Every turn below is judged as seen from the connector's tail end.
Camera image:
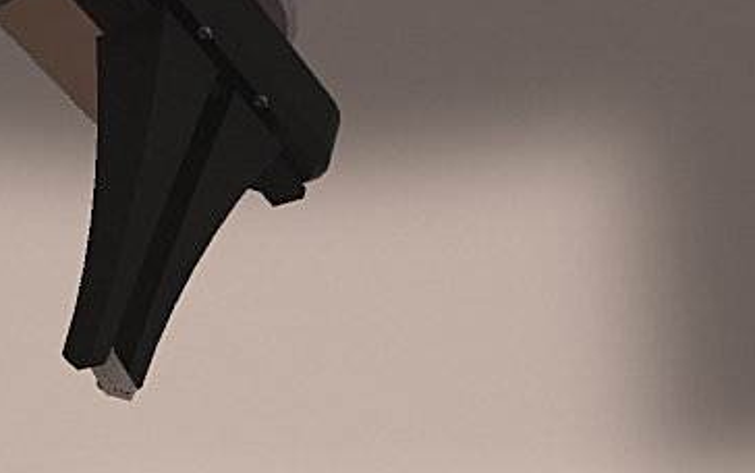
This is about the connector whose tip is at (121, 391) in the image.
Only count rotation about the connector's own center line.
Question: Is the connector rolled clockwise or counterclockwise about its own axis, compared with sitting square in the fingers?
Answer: Clockwise
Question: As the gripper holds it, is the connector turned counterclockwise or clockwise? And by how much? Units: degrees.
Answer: 21° clockwise
